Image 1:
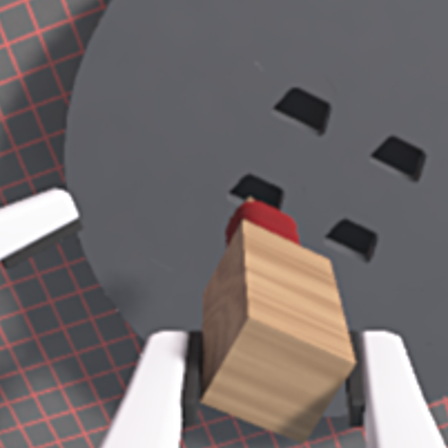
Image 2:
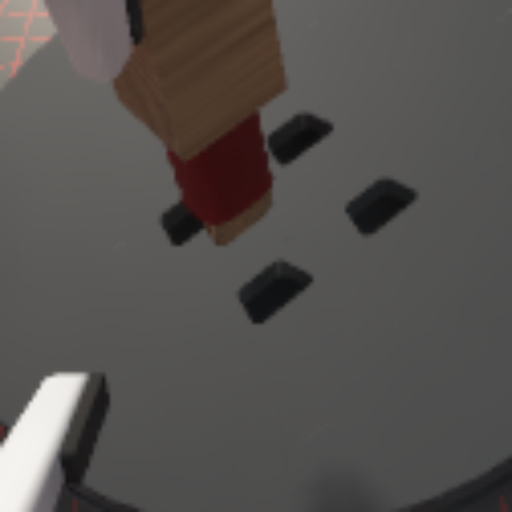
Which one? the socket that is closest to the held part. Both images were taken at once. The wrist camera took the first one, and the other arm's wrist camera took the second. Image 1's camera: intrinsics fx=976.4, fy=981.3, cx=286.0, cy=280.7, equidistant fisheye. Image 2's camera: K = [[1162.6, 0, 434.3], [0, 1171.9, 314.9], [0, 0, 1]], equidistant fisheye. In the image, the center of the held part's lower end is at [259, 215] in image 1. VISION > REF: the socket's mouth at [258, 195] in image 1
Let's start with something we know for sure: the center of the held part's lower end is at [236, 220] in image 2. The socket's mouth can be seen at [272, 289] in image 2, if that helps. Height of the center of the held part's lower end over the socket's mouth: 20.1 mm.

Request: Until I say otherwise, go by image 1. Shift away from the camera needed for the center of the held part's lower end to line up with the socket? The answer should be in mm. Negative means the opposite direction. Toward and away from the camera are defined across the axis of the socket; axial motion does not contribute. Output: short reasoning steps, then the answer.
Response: Image 1: tip at [259, 215], socket at [258, 195]
Image 2: tip at [236, 220], socket at [272, 289]
Let g be the gap along the axis, d the offset away from image 1's camera, and s the offset to the right in image 1
s ≈ -0.3 mm
In image 1 it looks 4.2 mm out along the axis: 0.36 g + 0.93 d = 4.2
In image 2 it looks 12.3 mm out along the axis: 0.56 g - 0.4 d + 0.73 s = 12.3
Solving: g = 20.0 mm, d = -3.2 mm
So: 3.2
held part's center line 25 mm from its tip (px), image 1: [264, 263]
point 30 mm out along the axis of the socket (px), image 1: [264, 247]
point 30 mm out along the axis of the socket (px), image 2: [246, 185]
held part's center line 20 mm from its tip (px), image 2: [214, 142]
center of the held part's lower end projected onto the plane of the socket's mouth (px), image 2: [254, 287]
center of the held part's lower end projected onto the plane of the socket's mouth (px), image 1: [255, 183]
